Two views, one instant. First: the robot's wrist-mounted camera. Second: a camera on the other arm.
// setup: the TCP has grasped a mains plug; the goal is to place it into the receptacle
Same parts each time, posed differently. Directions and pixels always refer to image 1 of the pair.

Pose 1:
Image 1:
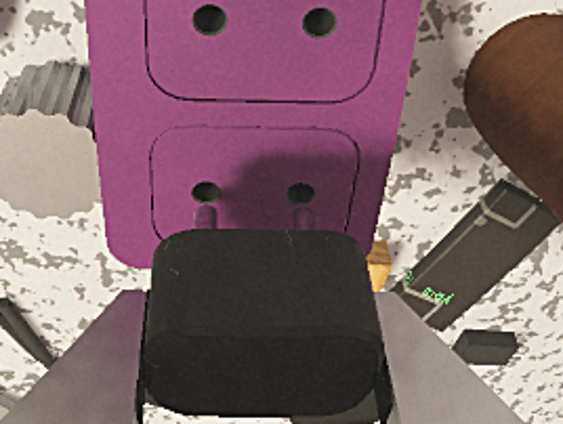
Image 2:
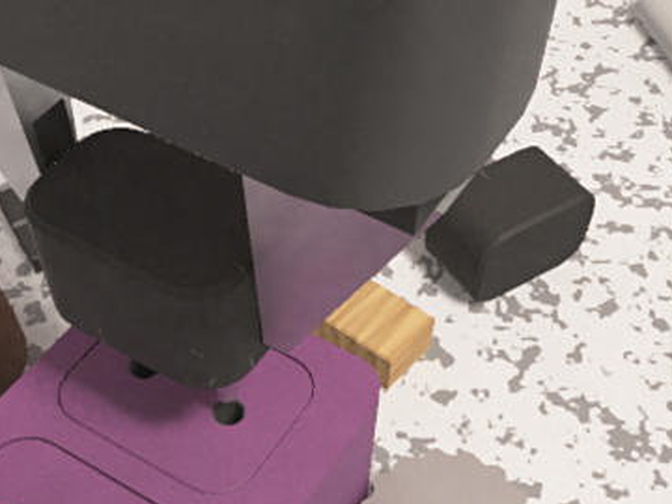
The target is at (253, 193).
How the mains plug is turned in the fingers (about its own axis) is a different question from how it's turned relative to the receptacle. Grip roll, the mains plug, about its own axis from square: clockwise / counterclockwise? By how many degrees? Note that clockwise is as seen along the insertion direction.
0.0°

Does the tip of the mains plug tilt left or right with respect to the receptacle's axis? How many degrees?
0.0°

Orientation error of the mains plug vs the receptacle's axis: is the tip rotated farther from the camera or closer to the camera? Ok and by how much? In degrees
0.0°
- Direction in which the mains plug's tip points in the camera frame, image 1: [0.02, -0.56, 0.82]

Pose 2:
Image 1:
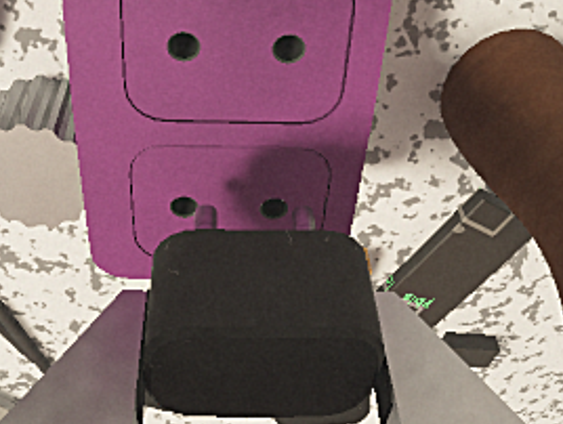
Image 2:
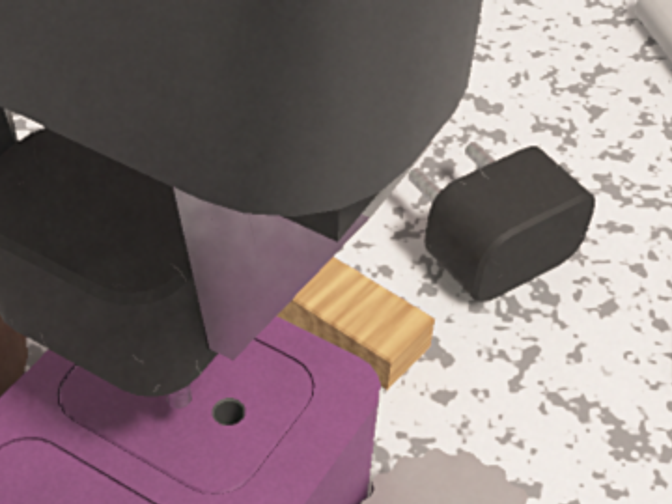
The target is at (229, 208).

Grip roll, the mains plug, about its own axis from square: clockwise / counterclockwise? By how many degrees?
0.0°

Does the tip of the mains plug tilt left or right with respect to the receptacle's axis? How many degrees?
0.0°

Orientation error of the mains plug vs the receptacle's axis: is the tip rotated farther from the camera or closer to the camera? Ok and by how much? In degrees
0.0°
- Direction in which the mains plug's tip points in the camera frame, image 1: [0.02, -0.57, 0.82]

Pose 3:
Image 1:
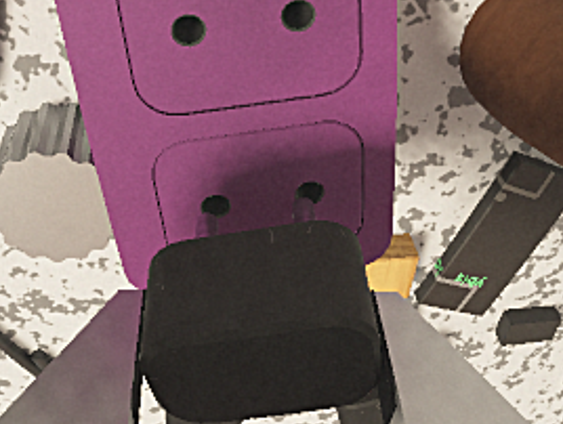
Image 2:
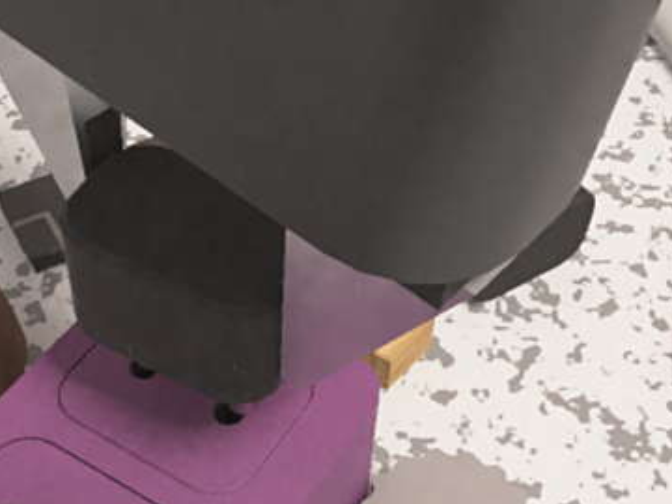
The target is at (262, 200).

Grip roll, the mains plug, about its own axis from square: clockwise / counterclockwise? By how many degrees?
Counterclockwise, 13.2°

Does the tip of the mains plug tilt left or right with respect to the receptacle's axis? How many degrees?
Right, 4.5°

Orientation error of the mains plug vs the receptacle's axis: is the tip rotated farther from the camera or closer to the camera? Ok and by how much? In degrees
Closer, 2.3°
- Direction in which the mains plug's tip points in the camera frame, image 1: [0.02, -0.56, 0.82]

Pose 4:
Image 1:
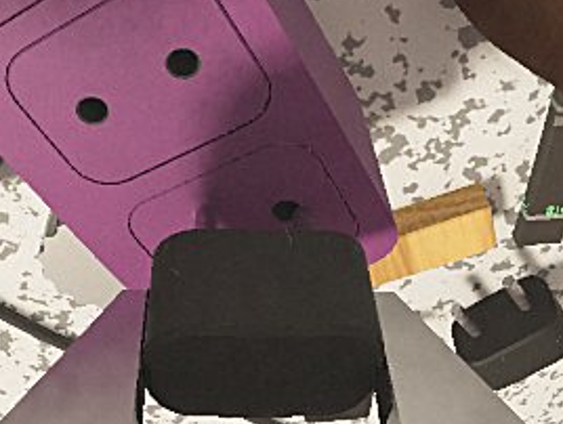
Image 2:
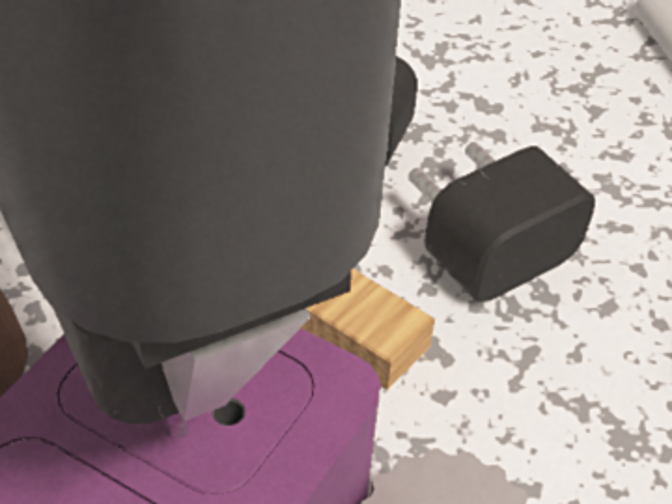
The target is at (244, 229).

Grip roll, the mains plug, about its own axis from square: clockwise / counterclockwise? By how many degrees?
0.0°

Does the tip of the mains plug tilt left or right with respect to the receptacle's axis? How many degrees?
0.0°

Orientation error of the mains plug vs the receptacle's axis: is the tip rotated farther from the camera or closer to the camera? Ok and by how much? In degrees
0.0°
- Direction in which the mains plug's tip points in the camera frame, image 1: [0.02, -0.56, 0.82]

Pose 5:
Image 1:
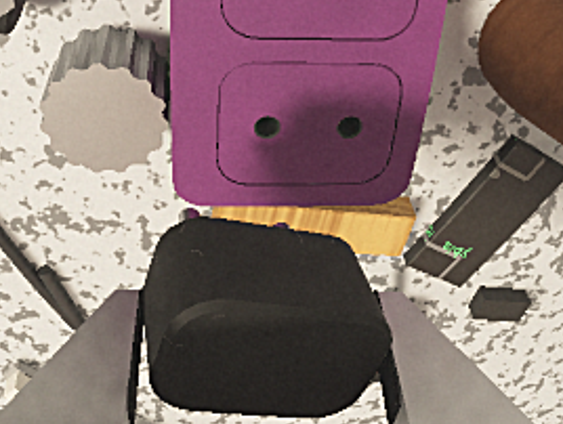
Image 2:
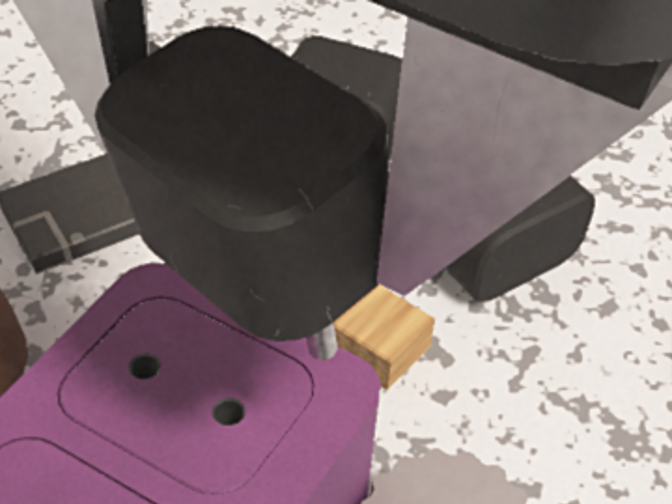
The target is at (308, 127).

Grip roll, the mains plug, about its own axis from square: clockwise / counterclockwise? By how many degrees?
Clockwise, 15.0°

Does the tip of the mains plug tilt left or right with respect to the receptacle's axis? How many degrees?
Left, 6.9°

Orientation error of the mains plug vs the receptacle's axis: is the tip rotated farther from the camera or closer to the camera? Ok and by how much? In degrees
Farther, 4.0°
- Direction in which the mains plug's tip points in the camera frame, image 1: [-0.12, -0.46, 0.88]

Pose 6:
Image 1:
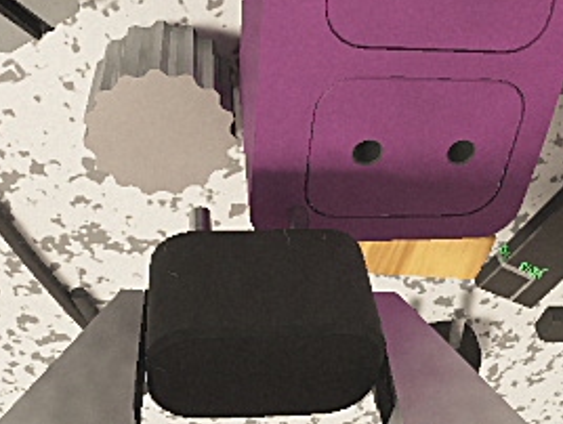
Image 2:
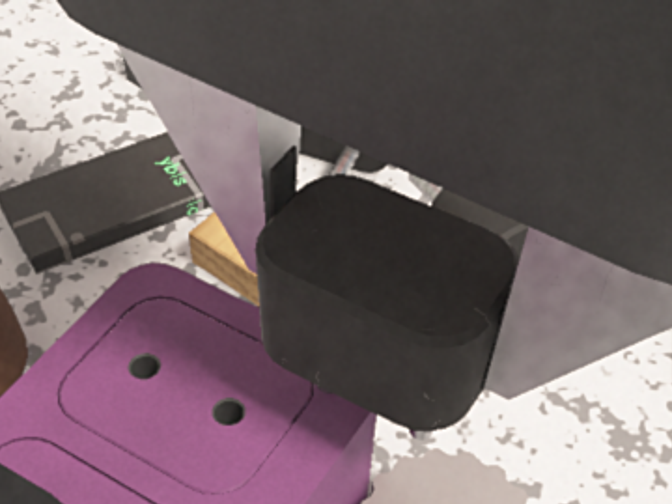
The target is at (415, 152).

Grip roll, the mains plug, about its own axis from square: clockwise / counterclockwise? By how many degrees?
0.0°

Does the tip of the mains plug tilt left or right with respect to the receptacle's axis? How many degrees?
Left, 1.1°

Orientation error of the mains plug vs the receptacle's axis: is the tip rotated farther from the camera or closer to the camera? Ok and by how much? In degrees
Closer, 0.3°
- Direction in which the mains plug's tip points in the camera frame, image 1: [-0.02, -0.57, 0.82]
